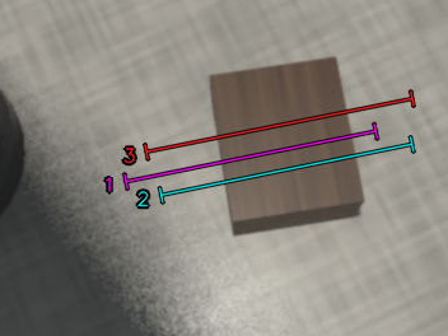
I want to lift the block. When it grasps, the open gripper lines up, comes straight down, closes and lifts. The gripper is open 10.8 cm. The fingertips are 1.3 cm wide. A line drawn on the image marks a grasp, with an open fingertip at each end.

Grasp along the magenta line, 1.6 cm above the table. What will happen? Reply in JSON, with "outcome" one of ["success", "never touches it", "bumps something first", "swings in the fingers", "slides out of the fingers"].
{"outcome": "success"}
